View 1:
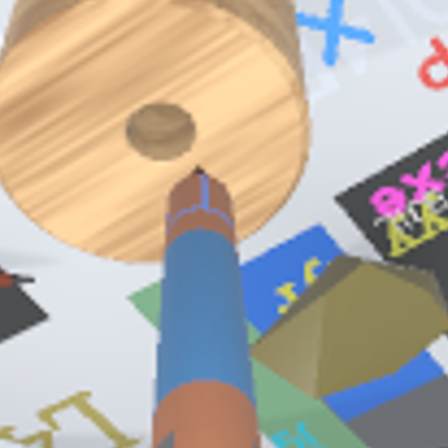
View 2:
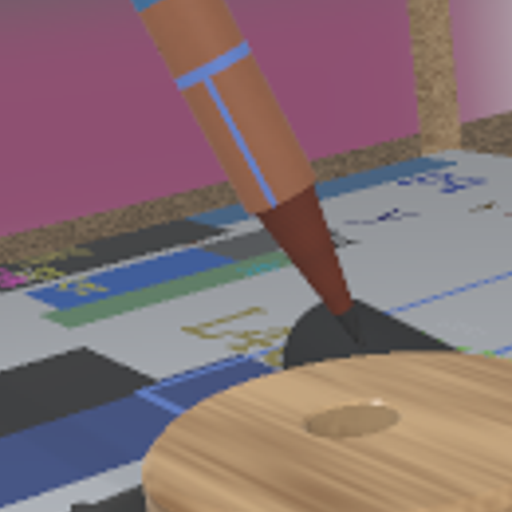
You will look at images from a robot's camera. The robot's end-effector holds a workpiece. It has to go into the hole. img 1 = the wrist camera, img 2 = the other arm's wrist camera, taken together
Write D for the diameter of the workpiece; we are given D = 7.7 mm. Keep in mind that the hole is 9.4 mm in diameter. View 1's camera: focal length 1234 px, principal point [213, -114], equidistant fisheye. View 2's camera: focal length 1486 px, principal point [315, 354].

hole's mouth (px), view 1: [161, 133]
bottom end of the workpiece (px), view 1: [198, 168]
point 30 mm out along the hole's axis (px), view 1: [153, 278]
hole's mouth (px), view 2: [352, 418]
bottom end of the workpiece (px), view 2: [362, 346]
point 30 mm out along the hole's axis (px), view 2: [315, 115]
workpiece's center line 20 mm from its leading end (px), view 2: [268, 170]
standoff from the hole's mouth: 6 mm
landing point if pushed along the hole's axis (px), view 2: [368, 398]
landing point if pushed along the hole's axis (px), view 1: [198, 144]
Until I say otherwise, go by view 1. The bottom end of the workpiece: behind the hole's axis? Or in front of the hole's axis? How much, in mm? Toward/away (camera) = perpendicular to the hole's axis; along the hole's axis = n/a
behind, 2 mm
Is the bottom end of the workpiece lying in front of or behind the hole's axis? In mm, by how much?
behind, 2 mm
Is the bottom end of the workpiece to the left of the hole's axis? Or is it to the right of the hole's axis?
right
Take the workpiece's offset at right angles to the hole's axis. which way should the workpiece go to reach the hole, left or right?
left
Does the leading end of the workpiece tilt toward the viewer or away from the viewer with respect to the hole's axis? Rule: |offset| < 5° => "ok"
away
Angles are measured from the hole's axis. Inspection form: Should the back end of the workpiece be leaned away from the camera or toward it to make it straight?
The back end should be leaned 21° away from the camera.
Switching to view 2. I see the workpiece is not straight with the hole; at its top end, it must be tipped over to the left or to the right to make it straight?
It must be tipped to the right.
